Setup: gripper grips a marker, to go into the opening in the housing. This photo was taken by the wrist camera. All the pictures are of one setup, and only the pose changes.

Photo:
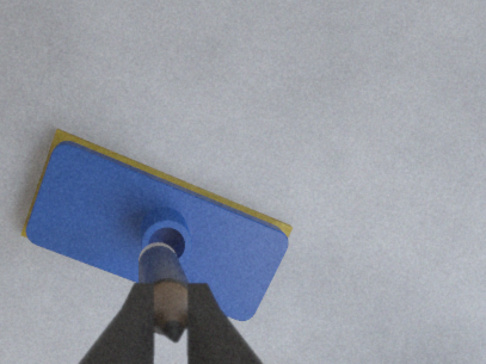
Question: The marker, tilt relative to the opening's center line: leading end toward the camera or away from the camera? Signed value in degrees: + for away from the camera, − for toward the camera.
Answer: +10

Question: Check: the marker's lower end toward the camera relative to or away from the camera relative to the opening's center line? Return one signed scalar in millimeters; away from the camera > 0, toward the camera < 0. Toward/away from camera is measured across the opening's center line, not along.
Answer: -1.4

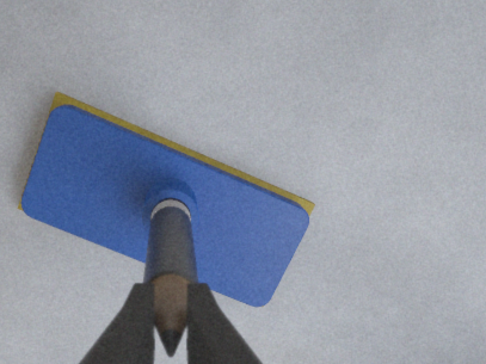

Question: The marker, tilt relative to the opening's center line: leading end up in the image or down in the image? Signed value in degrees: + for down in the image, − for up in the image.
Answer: 0

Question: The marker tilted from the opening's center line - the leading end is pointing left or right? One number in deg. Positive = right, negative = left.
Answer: 0

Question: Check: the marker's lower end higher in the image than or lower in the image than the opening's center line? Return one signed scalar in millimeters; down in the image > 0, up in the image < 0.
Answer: 0.0

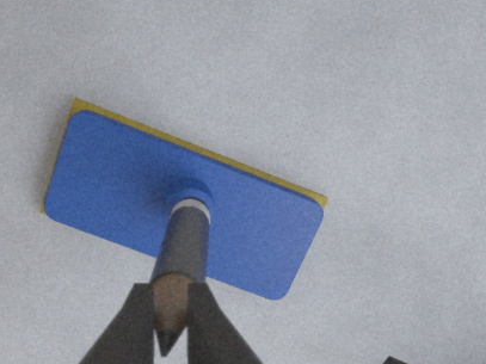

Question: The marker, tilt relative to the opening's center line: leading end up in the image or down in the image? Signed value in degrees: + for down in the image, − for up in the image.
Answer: 0

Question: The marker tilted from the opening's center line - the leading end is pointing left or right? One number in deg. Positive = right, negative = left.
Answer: +4

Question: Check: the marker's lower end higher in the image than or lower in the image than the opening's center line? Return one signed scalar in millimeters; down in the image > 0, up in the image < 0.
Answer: -1.7

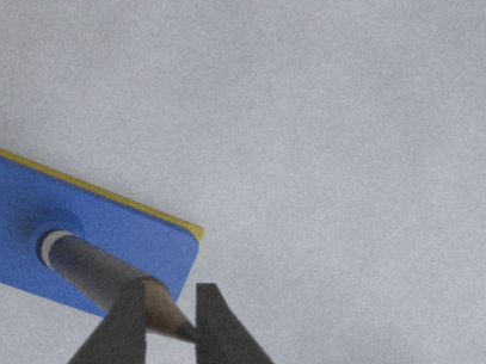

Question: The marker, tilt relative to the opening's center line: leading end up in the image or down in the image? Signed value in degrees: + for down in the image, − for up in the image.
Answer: +4

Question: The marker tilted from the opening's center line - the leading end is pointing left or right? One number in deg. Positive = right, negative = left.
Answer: -16

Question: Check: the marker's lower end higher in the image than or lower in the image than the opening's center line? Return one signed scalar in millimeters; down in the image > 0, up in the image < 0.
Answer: -0.1

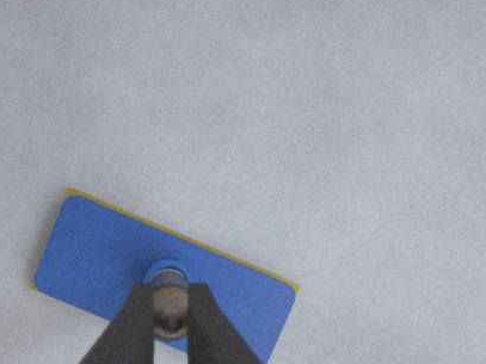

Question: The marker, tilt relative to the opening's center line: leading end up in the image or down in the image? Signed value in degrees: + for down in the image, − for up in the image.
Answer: 0

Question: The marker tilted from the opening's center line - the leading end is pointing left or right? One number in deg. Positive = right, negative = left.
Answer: 0

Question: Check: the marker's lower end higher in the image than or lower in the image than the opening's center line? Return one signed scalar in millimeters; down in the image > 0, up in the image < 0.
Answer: -0.1
